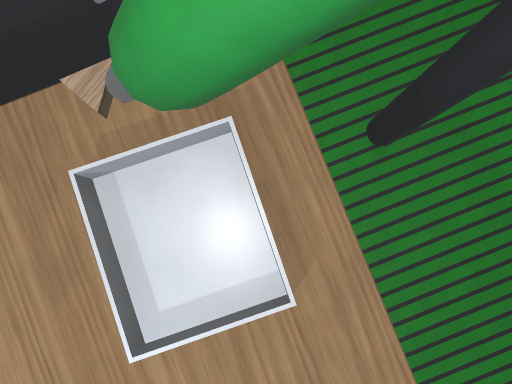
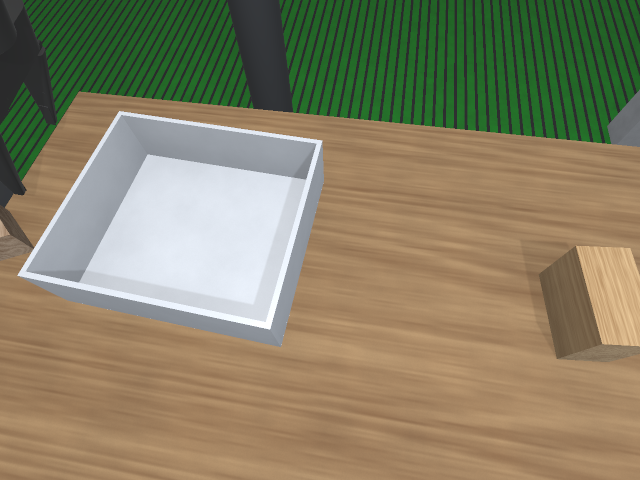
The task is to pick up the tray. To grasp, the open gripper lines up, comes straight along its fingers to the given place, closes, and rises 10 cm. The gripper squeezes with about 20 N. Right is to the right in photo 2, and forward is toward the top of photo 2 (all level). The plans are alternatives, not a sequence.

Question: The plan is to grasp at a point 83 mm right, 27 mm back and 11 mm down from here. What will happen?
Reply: A finger hits the tray on the way in.

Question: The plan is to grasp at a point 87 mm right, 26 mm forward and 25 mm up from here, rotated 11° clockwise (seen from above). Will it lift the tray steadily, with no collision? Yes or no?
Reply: No

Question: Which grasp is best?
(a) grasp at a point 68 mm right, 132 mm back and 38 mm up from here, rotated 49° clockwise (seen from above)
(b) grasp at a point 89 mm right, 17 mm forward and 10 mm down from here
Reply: (b)

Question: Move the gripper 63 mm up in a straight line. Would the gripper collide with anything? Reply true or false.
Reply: false

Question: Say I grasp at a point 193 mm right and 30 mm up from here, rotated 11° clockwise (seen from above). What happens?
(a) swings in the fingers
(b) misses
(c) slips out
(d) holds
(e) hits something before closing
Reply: b

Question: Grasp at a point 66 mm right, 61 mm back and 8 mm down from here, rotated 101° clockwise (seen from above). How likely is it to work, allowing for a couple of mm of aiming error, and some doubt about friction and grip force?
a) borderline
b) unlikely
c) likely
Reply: c

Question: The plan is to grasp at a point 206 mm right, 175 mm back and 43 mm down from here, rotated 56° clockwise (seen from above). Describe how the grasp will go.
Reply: A finger hits the table on the way in.

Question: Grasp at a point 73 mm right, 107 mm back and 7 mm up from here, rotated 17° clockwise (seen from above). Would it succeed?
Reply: Yes.

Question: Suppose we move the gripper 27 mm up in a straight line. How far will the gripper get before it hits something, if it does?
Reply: All the way

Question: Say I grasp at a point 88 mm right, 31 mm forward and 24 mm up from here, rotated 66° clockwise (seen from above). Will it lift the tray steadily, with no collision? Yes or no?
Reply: No

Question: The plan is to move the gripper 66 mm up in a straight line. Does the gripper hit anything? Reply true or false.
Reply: false
